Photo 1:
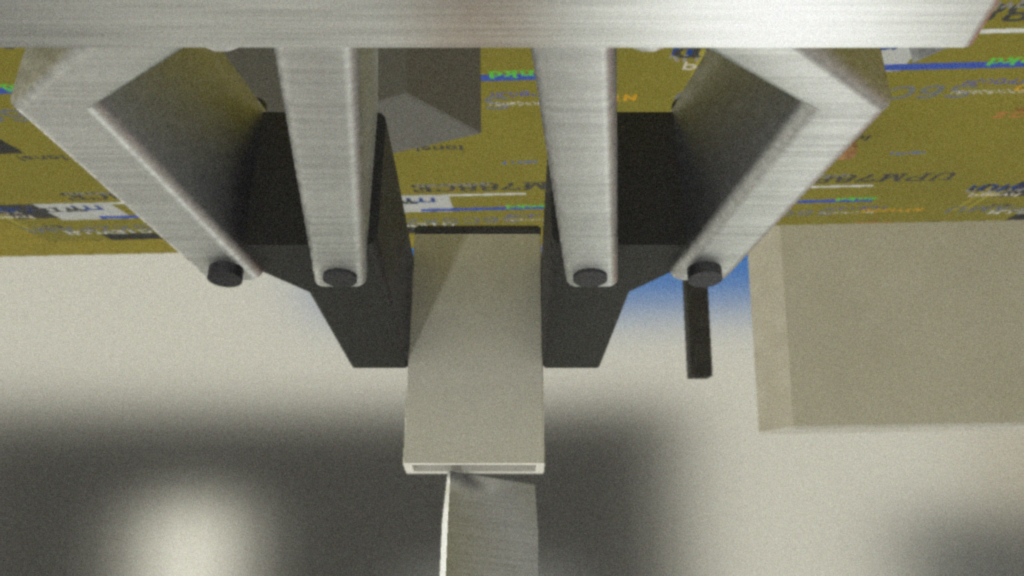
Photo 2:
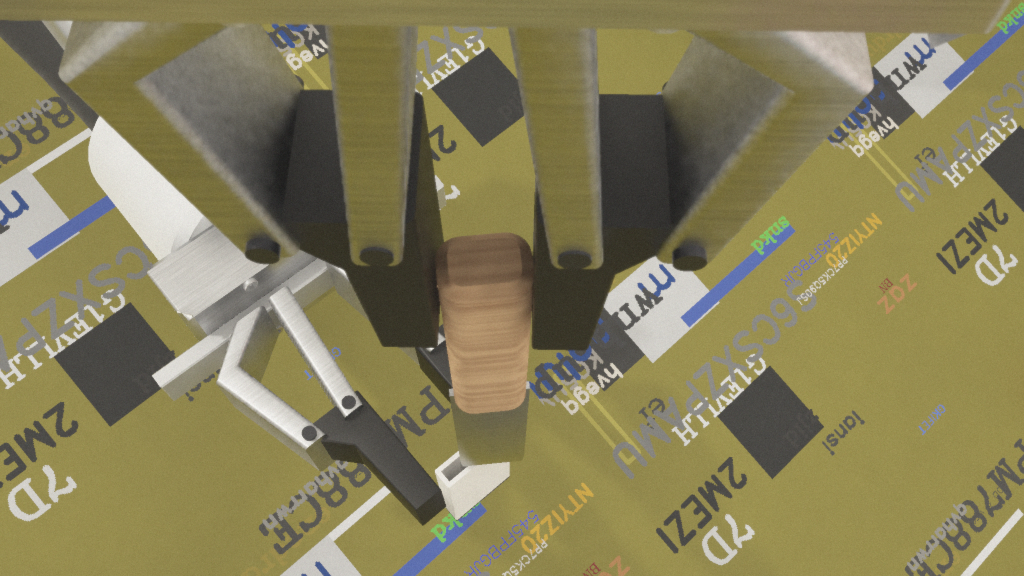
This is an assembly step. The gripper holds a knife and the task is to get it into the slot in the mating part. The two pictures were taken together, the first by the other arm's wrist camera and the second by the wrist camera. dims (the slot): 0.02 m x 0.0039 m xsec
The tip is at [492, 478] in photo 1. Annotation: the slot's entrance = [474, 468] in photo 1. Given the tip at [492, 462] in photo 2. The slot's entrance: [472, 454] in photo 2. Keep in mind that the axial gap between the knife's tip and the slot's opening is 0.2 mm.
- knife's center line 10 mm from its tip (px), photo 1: [491, 539]
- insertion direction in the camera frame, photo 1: [0.00, -0.90, 0.43]
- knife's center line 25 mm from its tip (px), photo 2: [491, 439]
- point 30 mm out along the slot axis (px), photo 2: [467, 421]
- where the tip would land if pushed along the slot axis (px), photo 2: [492, 462]
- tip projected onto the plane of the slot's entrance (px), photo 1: [492, 477]
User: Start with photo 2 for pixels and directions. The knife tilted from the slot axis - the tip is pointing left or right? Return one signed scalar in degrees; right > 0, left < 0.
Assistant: 0
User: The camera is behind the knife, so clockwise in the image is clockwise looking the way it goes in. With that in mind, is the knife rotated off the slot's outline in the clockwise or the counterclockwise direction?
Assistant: It's rotated off in the clockwise direction.
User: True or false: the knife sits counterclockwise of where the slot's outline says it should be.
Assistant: False.
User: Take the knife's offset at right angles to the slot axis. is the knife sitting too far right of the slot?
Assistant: yes
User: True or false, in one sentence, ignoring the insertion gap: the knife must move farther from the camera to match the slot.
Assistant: True, it must move farther from the camera.
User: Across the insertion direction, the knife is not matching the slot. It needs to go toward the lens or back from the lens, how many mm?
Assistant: Back from the lens, 3.1 mm.
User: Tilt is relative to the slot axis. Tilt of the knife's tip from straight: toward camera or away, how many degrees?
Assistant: Away, 2°
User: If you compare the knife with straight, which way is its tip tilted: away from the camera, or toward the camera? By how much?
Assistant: Away from the camera, 2 degrees
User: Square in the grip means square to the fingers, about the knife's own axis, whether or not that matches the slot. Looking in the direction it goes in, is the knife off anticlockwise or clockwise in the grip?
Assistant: anticlockwise
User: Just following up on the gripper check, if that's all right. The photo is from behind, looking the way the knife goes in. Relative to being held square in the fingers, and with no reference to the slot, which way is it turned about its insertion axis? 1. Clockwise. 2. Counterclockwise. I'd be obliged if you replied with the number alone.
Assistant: 2
